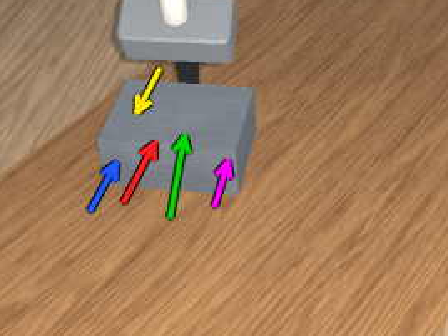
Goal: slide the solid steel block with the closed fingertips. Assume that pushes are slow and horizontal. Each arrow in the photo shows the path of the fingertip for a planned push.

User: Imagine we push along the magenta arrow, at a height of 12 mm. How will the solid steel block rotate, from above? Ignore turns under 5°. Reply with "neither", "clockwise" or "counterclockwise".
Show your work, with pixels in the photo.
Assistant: The push goes from (214, 205) to (227, 162).
In the photo, it goes mostly up.
The center of mass is at (181, 135). Projected to the push's height, it's at (181, 142).
The push's line passes right of the center of mass.
Pushing up, right of the center of mass, turns it counterclockwise.
Answer: counterclockwise
